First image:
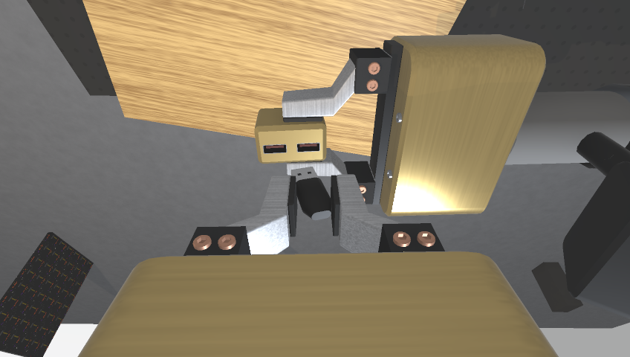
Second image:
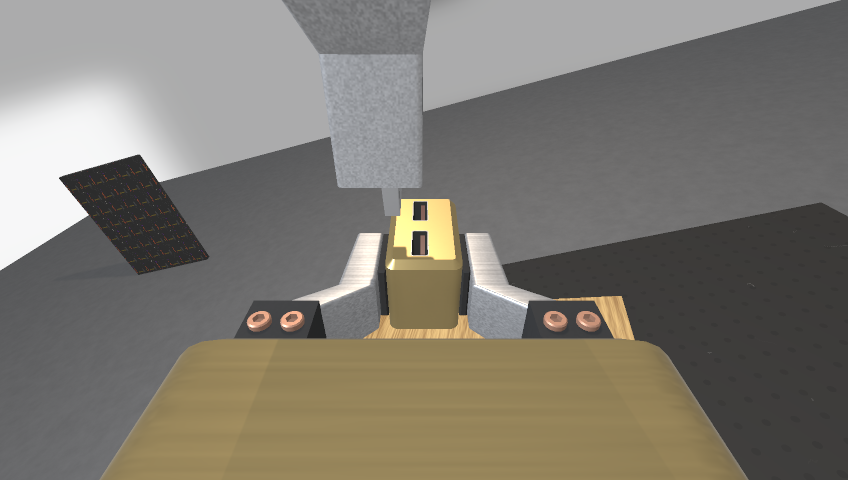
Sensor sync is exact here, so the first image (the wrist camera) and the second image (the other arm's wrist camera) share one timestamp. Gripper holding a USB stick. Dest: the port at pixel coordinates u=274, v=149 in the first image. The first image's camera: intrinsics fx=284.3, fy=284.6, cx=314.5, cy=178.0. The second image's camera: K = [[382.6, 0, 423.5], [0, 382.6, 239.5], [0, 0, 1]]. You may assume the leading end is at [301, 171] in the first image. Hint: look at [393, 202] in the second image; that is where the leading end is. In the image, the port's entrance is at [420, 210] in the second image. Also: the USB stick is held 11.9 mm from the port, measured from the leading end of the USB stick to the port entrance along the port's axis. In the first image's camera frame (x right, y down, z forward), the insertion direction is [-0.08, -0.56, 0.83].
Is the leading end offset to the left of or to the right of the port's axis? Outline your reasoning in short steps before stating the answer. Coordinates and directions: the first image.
Leading end at [301, 171], port at [274, 149]
Gap along the axis ≈ 11.9 mm
Pushed straight in, it lands at [301, 160]
Its miss has a component of 26.0 px right
Scale that way ≈ 1.8 px/mm
Offset = 26.0 / 1.8 = 14.4 mm
=> right
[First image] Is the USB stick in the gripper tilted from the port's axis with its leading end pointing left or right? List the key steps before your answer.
Leading end at [301, 171]
30 mm back along its center line: [317, 206]
If it were straight, that would be at [304, 207]
The difference has a component of 12.9 px right
At about 2.22 px/mm, that's 12.9 / 2.22 = 5.8 mm
Its tail end leans asin(5.8 / 30) = 11° that way, so its leading end points left
=> left
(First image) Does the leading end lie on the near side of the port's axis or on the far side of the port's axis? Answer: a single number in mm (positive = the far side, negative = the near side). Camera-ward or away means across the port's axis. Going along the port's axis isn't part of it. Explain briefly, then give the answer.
The first image: leading end at [301, 171], port at [274, 149]
The second image: leading end at [393, 202], port at [420, 210]
Let g be the gap along the axis, d the offset away from the first image's camera, and s the offset to the right in the first image
s ≈ 14.4 mm
In the first image it looks 10.6 mm out along the axis: 0.47 g + 0.88 d - 0.08 s = 10.6
In the second image it looks 2.5 mm out along the axis: 0.84 g + 0.04 d - 0.54 s = 2.5
Solving: g = 11.9 mm, d = 7.0 mm
=> 7.0
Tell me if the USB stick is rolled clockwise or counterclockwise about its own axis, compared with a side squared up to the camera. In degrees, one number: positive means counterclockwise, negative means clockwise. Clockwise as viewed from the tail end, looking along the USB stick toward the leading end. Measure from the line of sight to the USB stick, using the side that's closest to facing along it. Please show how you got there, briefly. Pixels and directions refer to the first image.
Across its leading end, its midline runs from [290, 173] to [312, 169]
Square to the camera, that would run from [291, 175] to [312, 166]
So it's rolled about 18° clockwise
=> -18
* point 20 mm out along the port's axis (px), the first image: [273, 168]
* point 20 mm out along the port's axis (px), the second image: [419, 157]
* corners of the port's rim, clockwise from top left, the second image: [413, 201], [427, 201], [427, 220], [413, 220]
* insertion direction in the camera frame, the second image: [0.00, 0.80, 0.60]
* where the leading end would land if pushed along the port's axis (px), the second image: [395, 234]
